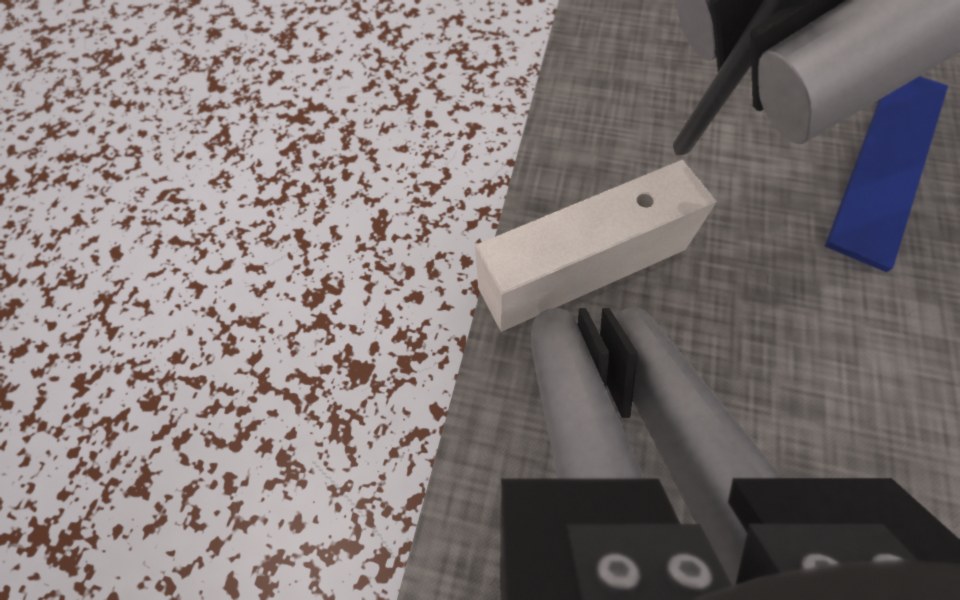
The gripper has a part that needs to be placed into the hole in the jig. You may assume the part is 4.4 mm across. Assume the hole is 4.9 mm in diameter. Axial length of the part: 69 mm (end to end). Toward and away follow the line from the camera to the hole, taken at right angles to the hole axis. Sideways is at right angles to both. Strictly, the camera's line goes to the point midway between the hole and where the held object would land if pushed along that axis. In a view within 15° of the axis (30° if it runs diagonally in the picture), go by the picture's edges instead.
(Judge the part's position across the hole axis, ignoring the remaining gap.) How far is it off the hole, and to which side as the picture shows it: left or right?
3 mm to the right

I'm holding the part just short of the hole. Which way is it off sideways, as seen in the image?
Right.

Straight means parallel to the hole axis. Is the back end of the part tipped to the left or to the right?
right

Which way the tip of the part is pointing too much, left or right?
It points too much to the left.

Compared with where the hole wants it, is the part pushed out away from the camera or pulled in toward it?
Pulled in

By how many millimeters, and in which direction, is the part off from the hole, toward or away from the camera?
4 mm toward the camera

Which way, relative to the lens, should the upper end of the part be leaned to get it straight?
Away from the lens

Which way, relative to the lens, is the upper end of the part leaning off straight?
Toward the lens

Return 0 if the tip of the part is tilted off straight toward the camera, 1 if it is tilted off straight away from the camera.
1
